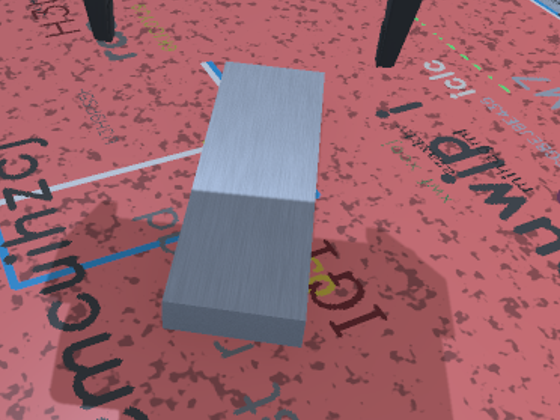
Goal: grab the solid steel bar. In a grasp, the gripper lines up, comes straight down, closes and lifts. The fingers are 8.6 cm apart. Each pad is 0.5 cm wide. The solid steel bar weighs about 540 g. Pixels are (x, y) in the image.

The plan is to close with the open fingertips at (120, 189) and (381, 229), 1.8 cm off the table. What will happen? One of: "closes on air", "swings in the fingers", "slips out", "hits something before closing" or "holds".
closes on air
